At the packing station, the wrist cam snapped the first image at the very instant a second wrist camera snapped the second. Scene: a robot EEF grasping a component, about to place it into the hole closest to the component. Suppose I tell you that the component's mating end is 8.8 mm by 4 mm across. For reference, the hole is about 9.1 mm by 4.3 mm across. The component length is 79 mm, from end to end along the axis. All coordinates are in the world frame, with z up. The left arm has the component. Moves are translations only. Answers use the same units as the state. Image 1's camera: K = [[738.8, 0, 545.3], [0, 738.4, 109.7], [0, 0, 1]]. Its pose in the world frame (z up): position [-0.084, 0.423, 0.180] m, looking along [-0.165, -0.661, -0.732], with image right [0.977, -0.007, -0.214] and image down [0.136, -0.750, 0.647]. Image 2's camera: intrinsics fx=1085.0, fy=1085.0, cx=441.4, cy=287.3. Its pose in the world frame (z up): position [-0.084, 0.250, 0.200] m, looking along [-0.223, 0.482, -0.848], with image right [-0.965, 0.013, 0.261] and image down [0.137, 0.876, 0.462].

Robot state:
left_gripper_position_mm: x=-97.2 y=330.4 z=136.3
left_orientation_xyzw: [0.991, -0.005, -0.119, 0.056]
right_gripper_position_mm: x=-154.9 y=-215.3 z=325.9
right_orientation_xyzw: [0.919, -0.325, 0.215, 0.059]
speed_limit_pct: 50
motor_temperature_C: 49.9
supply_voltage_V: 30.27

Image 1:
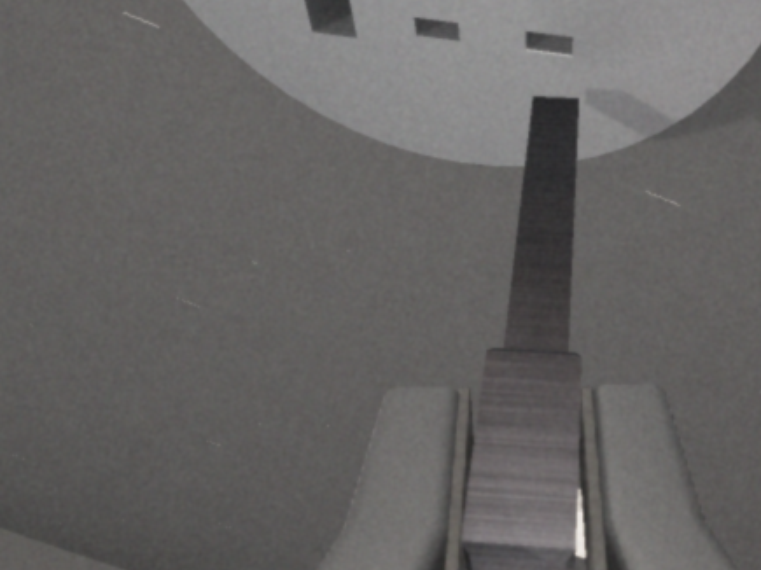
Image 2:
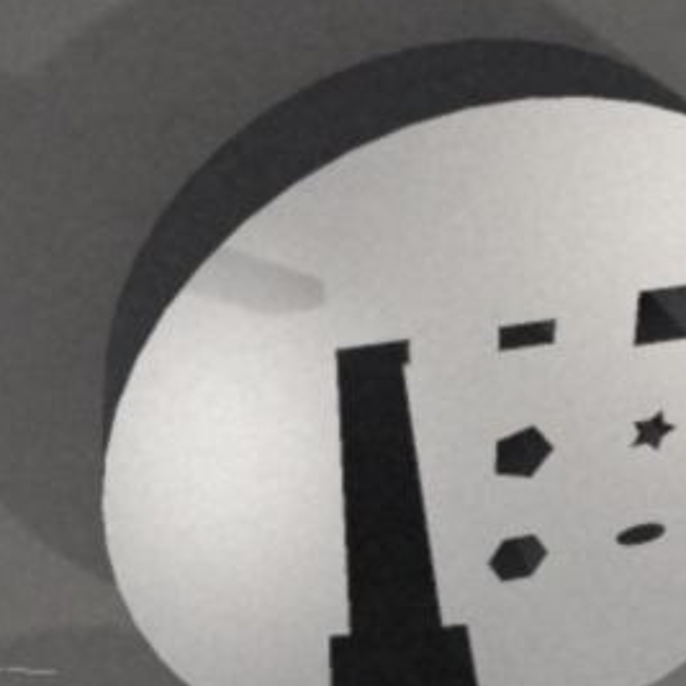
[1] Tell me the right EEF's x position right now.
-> -154.9

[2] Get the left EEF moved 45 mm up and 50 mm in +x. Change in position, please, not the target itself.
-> x=50.0 y=0.0 z=45.0

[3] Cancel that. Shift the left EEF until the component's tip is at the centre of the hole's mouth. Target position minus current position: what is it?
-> x=-3.5 y=6.5 z=-10.0
